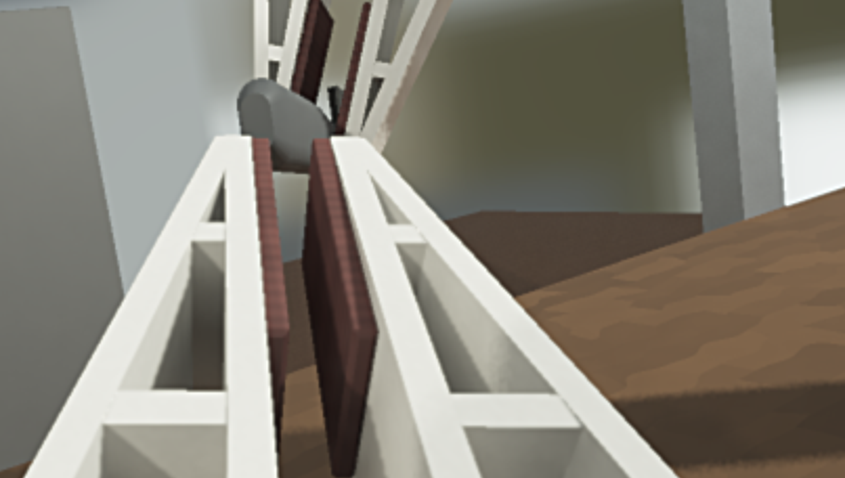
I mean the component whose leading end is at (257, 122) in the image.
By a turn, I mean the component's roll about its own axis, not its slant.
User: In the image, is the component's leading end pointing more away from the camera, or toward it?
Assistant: toward

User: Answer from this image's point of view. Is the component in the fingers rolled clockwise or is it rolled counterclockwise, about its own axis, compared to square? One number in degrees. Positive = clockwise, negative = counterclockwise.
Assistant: -20

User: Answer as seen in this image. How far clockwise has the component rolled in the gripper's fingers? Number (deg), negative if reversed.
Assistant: -20
